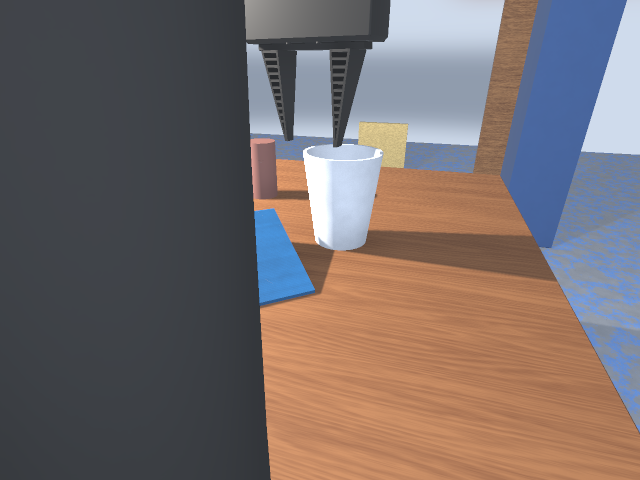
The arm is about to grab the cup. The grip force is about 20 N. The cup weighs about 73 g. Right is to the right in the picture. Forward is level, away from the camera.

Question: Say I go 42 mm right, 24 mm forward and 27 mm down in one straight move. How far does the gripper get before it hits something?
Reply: About 37 mm
